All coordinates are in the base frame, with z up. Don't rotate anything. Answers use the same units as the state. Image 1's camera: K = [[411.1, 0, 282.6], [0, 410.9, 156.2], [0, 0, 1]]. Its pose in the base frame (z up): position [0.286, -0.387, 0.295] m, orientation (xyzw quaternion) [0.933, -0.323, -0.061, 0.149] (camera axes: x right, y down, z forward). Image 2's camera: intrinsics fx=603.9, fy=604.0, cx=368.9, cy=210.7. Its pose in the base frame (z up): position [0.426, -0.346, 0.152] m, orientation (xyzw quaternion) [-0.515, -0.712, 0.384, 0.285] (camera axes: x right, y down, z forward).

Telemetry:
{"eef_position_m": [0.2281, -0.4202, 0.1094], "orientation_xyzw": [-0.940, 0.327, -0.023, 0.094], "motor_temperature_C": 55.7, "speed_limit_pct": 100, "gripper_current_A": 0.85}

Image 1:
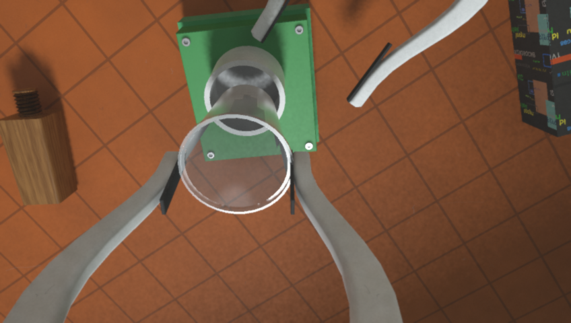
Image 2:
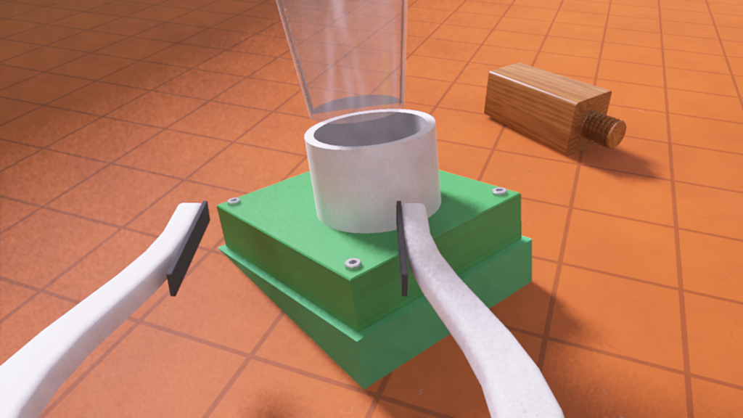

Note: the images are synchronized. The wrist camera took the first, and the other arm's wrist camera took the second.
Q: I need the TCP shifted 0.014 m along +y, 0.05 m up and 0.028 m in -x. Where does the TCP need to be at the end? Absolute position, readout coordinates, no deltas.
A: [0.2001, -0.4062, 0.1594]

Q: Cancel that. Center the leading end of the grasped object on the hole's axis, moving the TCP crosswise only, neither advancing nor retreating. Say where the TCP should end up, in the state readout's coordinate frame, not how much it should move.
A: [0.2309, -0.4152, 0.1105]
